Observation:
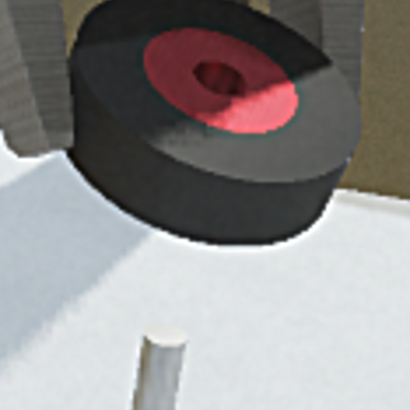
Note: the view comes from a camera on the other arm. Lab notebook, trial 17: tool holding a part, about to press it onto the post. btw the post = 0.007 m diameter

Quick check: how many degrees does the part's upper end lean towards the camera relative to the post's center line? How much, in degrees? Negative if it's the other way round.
16
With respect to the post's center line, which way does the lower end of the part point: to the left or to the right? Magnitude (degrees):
11° left
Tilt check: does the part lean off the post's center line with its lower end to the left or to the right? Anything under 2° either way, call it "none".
Left
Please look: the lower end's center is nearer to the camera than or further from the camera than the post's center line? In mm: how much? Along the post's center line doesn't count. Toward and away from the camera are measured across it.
1.1 mm further
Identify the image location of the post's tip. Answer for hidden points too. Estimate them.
(165, 334)
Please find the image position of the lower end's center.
(192, 146)
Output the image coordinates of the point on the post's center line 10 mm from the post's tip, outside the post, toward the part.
(175, 277)
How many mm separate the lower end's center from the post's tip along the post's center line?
31.6 mm
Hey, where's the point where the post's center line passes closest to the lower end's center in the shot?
(196, 149)
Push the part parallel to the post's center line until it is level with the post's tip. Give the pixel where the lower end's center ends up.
(161, 330)
